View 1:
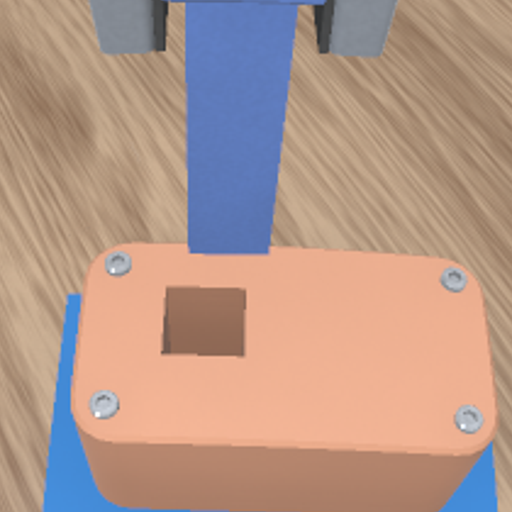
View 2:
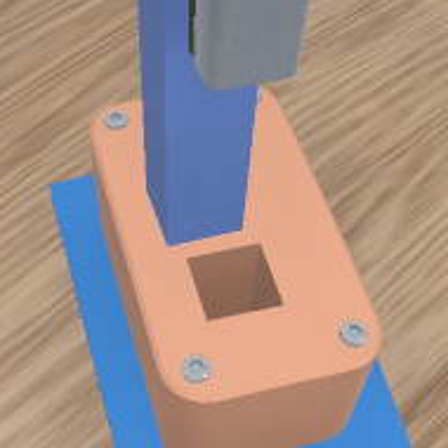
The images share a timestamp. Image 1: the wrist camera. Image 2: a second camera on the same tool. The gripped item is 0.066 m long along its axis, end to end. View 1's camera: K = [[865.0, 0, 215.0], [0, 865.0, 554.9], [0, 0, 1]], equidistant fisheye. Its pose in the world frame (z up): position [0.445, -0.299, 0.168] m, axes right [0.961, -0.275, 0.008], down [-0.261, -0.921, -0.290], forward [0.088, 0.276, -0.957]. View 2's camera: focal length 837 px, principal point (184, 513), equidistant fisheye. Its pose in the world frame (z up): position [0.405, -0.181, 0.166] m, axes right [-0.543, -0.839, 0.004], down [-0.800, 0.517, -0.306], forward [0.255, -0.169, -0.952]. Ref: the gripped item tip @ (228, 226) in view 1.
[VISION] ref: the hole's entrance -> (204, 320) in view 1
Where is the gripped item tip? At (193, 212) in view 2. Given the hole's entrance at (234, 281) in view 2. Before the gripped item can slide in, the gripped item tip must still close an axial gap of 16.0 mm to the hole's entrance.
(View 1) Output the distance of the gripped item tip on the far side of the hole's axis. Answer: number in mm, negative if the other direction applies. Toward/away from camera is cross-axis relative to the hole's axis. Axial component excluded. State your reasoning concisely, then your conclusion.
View 1: tip at (228, 226), hole at (204, 320)
View 2: tip at (193, 212), hole at (234, 281)
Let g be the gap along the axis, d the offset away from view 1's camera, and s the offset to the right in view 1
s ≈ 3.3 mm
In view 1 it looks 13.6 mm out along the axis: 0.54 g + 0.84 d - 0.02 s = 13.6
In view 2 it looks 9.5 mm out along the axis: 0.56 g - 0.32 d + 0.77 s = 9.5
Solving: g = 15.9 mm, d = 6.1 mm
So: +6.1
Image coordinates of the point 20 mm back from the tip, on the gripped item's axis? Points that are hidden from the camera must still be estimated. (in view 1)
(232, 130)
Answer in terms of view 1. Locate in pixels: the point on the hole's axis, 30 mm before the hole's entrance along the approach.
(203, 195)
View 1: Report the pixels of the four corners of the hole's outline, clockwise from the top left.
(165, 286), (246, 288), (244, 356), (161, 354)
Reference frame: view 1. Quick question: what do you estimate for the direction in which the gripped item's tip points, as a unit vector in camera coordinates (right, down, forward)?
[-0.02, 0.28, 0.96]
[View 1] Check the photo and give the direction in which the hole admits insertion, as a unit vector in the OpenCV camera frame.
[-0.01, 0.29, 0.96]
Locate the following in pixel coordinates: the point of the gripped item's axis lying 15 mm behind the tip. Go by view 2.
(195, 142)
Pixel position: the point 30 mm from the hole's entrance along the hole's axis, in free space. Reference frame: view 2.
(246, 157)
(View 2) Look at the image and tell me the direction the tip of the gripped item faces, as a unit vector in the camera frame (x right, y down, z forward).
[-0.01, 0.32, 0.95]
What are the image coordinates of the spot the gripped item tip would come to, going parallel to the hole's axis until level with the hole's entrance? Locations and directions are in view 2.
(192, 273)
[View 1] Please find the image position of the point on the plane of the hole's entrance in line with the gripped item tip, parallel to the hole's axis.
(226, 288)
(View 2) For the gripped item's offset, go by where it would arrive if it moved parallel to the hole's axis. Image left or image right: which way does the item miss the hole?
Image left
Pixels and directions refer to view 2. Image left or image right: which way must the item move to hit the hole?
Image right
